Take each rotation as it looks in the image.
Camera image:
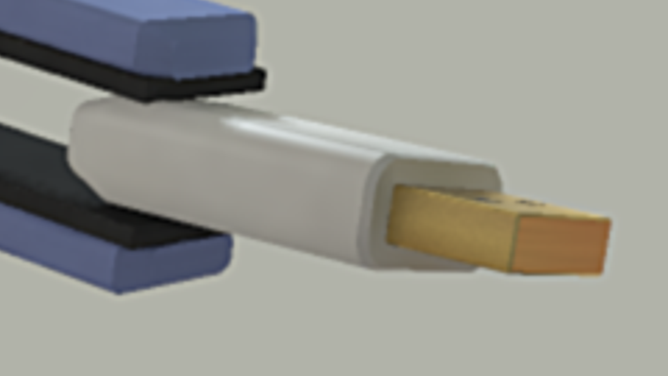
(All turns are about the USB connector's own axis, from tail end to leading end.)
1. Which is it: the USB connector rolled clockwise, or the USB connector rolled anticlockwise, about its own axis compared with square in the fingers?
Clockwise
